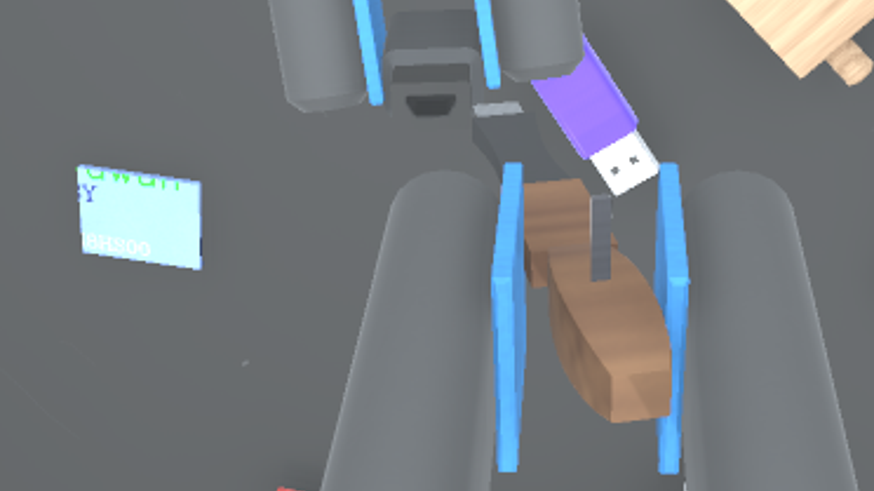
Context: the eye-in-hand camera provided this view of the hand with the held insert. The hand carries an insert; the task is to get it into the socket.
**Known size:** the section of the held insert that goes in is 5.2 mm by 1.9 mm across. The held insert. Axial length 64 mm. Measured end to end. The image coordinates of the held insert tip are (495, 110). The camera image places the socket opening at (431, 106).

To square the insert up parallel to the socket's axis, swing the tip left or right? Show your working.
Tip at (495, 110)
50 mm back along its center line: (598, 312)
If it were straight, that would be at (500, 321)
The difference has a component of 98.6 px right
At about 11.49 px/mm, that's 98.6 / 11.49 = 8.6 mm
Its rear end leans asin(8.6 / 50) = 10° that way, so its tip points left
=> right
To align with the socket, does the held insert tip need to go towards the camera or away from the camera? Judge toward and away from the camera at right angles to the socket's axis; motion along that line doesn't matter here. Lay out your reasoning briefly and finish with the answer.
Tip at (495, 110), socket at (431, 106)
Gap along the axis ≈ 2.4 mm
Pushed straight in, it lands at (495, 103)
Its miss has a component of 5.5 px towards the camera
Scale that way ≈ 8.11 px/mm
Offset = 5.5 / 8.11 = 0.7 mm
=> away
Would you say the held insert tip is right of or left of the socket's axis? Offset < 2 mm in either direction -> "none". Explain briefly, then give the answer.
Tip at (495, 110), socket at (431, 106)
Gap along the axis ≈ 2.4 mm
Pushed straight in, it lands at (495, 103)
Its miss has a component of 64.1 px right
Scale that way ≈ 8.53 px/mm
Offset = 64.1 / 8.53 = 7.5 mm
=> right
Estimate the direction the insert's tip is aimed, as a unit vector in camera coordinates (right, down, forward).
[-0.19, -0.51, 0.84]
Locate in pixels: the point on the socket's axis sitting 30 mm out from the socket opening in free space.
(422, 215)
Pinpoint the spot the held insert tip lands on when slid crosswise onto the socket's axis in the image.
(430, 113)
